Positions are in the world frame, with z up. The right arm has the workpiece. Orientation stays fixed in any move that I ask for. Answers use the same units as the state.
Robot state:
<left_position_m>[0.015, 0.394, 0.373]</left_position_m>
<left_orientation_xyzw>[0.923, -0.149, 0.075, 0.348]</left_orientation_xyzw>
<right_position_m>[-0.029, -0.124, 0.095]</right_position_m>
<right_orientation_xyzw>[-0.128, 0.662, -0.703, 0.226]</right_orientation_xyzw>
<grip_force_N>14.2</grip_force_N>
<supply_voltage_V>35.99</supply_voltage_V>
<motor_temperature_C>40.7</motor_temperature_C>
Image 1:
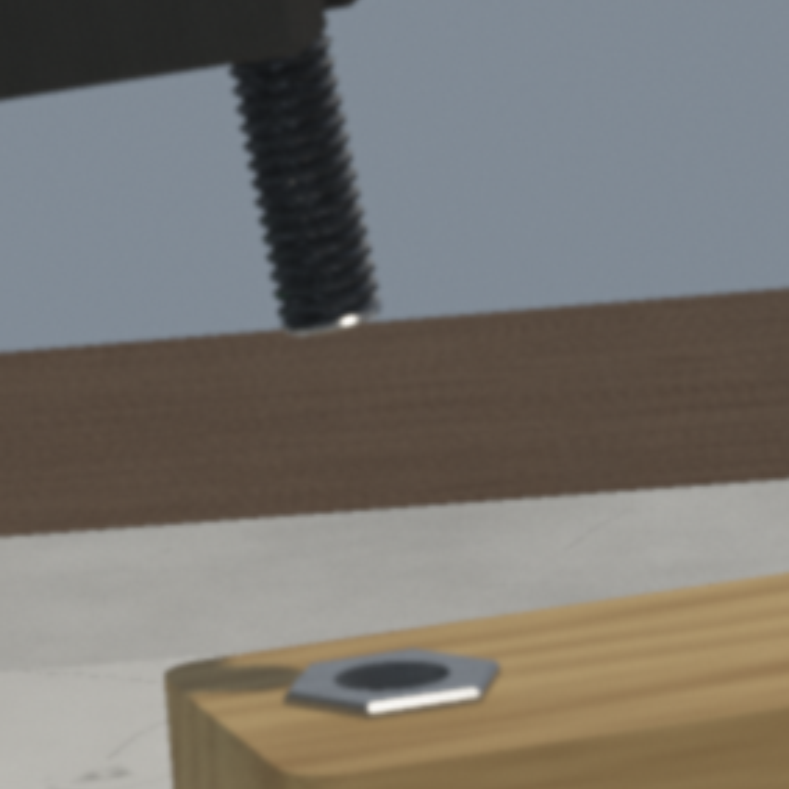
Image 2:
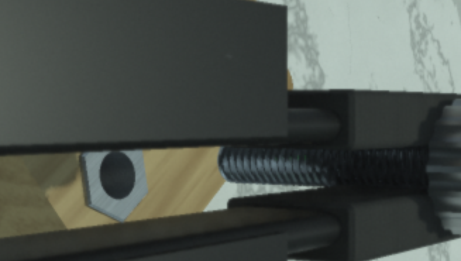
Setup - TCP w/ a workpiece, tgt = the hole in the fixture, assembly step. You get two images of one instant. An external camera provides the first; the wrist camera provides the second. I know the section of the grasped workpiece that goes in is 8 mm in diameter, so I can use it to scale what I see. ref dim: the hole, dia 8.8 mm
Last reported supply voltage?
35.99 V
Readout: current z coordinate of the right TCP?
0.095 m
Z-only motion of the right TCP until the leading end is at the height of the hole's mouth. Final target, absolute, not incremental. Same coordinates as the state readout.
[-0.029, -0.124, 0.068]
